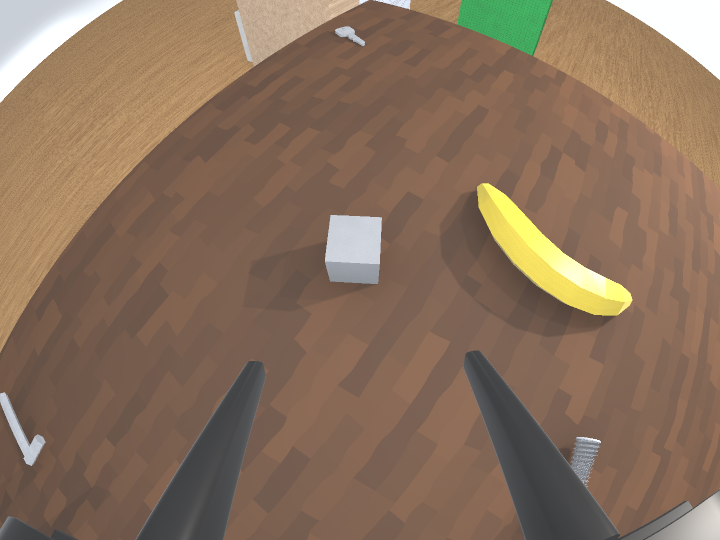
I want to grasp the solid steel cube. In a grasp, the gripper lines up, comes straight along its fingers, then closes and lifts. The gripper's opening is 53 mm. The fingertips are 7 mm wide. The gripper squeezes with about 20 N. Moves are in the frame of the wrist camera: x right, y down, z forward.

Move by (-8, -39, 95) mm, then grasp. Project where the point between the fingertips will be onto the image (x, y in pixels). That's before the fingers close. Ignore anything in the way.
(347, 243)

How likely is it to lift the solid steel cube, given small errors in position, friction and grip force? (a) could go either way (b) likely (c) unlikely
b

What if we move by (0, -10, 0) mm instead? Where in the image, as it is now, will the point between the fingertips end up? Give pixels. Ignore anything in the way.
(364, 329)

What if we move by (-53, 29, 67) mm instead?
(252, 383)

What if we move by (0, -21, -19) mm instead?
(366, 293)

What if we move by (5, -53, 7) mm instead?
(384, 171)

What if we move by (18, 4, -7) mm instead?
(439, 388)

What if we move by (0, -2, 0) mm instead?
(364, 359)

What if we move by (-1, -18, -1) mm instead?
(360, 300)

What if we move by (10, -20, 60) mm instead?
(386, 281)
